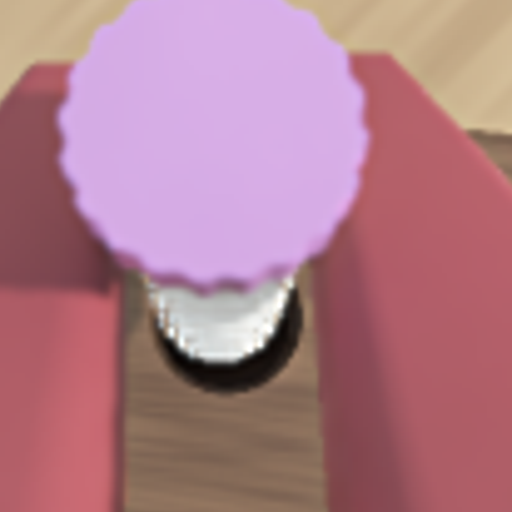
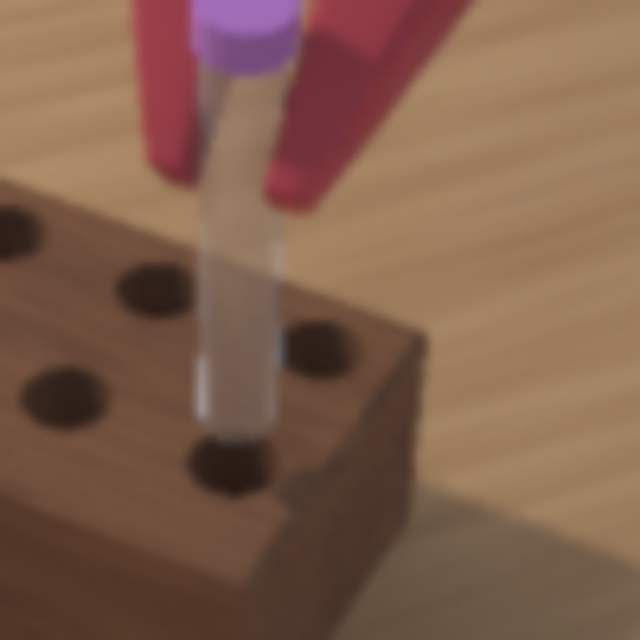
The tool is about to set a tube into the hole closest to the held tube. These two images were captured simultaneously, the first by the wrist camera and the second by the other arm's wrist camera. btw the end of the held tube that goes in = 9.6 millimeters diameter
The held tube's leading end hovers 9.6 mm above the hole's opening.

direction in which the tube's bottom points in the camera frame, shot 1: [-0.02, 0.14, 0.99]
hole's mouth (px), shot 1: [226, 317]
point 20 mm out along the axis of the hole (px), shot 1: [226, 311]
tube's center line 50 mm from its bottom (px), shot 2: [244, 116]
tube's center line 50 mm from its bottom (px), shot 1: [215, 196]
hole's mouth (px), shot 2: [233, 463]
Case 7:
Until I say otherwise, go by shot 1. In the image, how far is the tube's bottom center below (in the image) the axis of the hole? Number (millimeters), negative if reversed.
-1.2
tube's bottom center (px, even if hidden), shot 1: [219, 298]
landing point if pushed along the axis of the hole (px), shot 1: [219, 302]
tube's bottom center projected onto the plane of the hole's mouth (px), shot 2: [234, 470]
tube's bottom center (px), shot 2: [237, 415]
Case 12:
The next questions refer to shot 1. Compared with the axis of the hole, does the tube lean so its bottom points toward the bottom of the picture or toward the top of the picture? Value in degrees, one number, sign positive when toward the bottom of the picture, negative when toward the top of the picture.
+4
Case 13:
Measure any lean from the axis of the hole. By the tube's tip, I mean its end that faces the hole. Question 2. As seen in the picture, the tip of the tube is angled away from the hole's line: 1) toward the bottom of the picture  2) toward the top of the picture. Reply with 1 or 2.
1
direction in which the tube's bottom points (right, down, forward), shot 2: [-0.06, 0.80, 0.60]
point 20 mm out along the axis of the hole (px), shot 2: [240, 346]
